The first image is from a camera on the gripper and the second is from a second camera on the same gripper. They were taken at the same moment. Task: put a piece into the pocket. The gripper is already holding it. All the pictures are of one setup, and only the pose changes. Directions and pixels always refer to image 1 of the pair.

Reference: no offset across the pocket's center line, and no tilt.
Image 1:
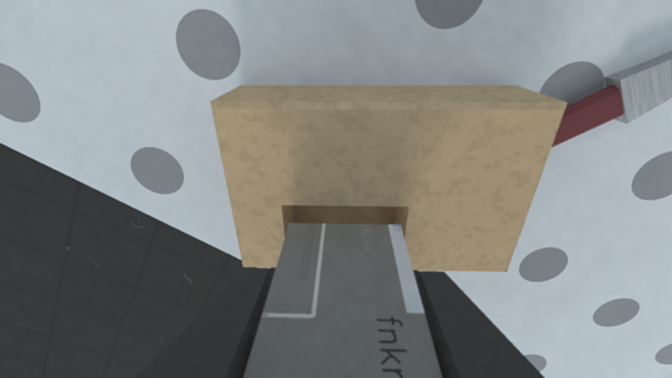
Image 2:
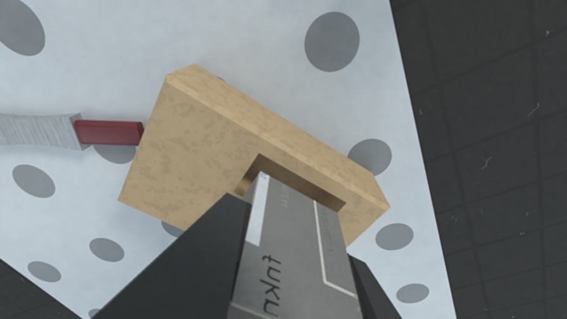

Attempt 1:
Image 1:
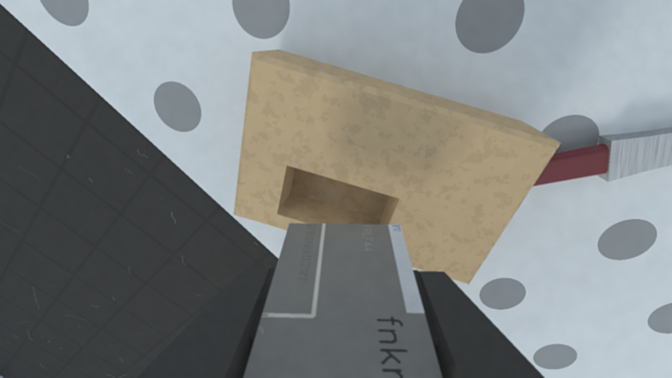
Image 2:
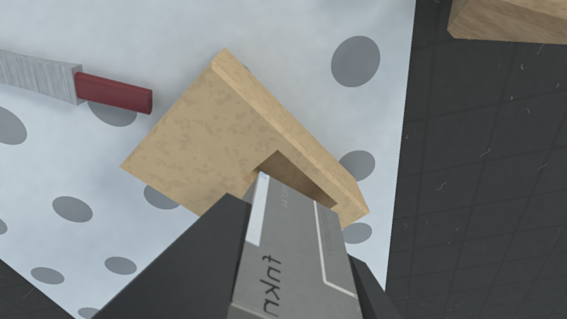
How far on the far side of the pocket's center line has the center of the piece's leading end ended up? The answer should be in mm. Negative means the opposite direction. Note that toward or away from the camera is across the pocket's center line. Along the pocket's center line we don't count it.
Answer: 2.6
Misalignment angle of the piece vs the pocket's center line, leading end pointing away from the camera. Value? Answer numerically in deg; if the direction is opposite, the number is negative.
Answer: -0.7
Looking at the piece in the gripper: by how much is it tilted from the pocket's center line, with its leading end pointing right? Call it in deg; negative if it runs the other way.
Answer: -6.0
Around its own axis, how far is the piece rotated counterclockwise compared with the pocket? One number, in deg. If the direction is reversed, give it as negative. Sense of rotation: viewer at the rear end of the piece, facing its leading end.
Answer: 14.7
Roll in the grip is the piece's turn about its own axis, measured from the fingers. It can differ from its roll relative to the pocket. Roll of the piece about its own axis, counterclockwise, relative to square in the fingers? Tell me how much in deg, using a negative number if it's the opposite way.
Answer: 0.0

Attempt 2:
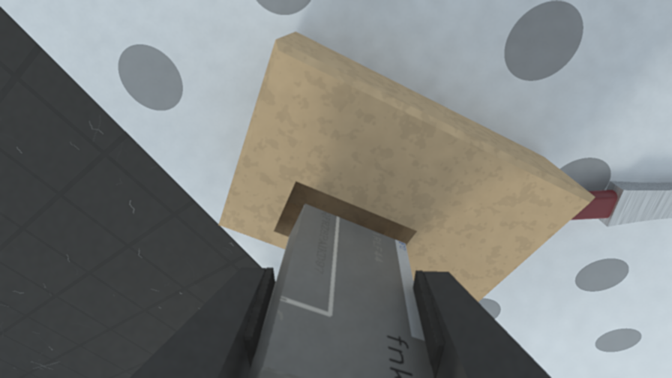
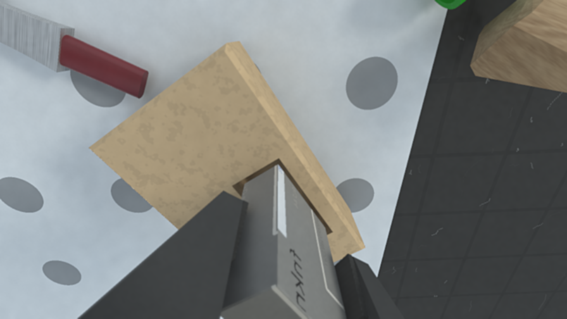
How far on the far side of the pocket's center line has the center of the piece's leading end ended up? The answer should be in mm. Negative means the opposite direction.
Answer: 2.2
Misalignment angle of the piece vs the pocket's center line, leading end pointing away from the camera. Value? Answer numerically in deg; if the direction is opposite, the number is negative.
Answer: 0.0
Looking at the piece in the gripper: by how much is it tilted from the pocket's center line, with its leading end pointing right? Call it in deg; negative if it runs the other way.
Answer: -0.1
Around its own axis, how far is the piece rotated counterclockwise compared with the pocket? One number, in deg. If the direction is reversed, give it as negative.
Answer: 0.0
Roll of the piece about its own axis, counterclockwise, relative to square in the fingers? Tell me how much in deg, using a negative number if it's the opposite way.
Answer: -24.7

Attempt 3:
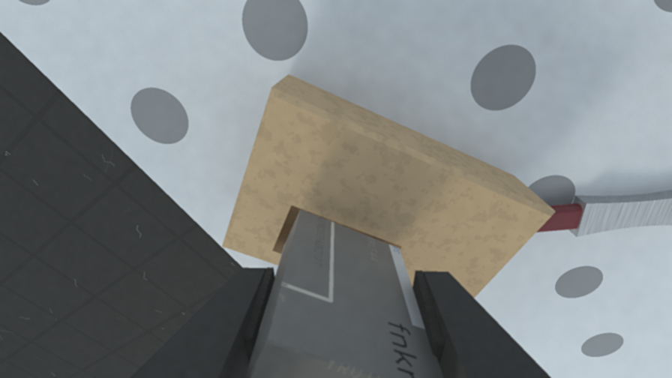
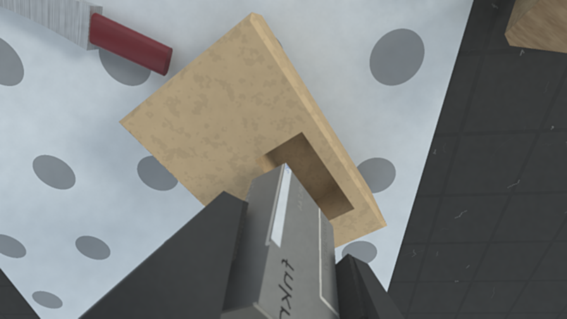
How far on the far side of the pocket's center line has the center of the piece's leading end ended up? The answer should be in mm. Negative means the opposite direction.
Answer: -5.1
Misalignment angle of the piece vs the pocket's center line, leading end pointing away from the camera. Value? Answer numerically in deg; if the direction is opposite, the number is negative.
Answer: 5.9
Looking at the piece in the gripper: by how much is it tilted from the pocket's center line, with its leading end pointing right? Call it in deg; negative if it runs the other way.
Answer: -1.6
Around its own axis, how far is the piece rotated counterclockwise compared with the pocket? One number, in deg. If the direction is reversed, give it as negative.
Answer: -0.8
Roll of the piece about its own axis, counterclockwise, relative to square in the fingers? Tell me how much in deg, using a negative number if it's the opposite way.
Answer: -24.2

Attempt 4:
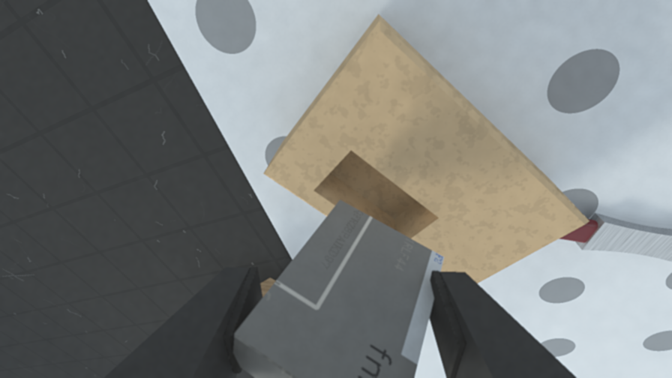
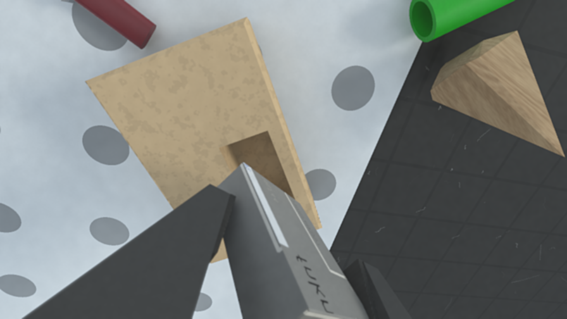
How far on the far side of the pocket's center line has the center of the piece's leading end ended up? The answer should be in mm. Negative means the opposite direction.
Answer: 1.8
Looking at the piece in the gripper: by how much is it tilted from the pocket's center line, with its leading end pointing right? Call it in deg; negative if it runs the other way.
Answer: 19.9
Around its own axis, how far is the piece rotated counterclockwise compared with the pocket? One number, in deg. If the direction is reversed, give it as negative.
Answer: 21.3
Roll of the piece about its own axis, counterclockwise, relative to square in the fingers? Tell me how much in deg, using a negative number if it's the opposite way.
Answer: -16.8

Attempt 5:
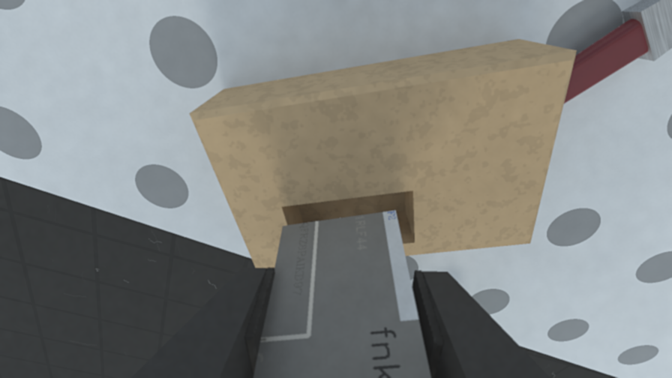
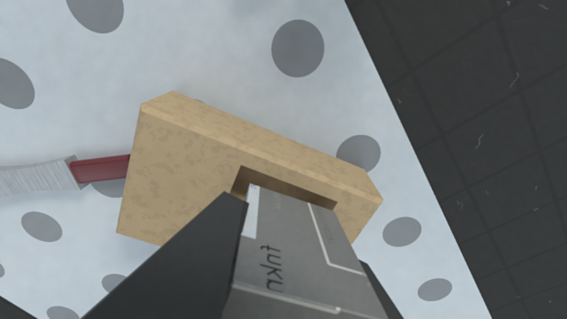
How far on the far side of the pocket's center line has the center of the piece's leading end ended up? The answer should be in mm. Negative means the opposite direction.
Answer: 0.1
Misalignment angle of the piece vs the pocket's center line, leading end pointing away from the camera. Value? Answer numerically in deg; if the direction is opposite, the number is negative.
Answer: -8.2
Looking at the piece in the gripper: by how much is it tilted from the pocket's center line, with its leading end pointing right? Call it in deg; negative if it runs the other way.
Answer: -0.8
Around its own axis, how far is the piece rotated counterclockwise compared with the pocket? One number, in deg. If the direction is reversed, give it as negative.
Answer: 2.0
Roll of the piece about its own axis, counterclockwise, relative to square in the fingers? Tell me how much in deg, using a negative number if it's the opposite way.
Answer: 10.9
